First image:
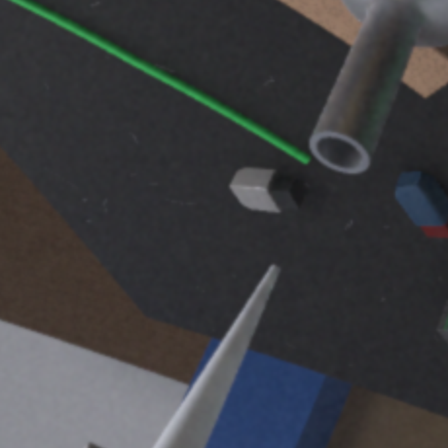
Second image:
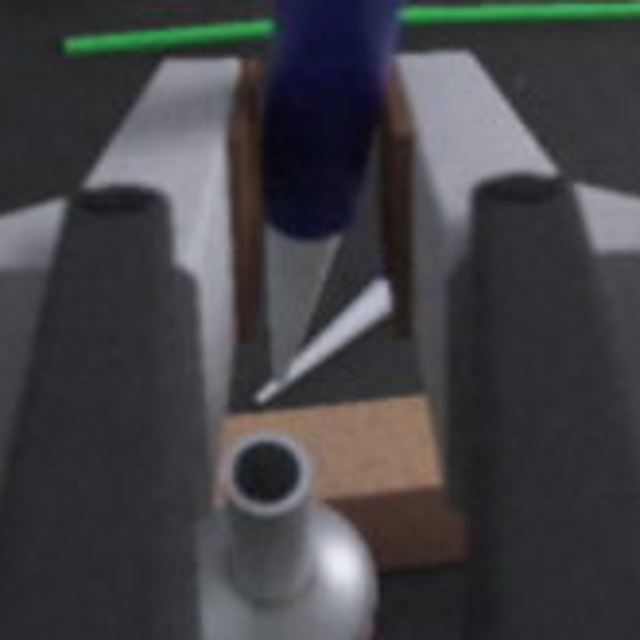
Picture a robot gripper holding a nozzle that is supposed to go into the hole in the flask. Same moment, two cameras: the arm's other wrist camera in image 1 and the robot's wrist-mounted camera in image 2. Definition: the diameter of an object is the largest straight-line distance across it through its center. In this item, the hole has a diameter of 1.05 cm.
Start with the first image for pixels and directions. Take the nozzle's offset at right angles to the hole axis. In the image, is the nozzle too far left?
Yes

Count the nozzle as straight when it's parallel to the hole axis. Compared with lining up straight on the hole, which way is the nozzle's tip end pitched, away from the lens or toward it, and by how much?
Away from the lens, 3°

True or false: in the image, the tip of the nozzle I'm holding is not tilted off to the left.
True

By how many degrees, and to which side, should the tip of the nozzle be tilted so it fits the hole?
3° to the left

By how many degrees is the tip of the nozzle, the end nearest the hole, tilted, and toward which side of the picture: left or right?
3° to the right
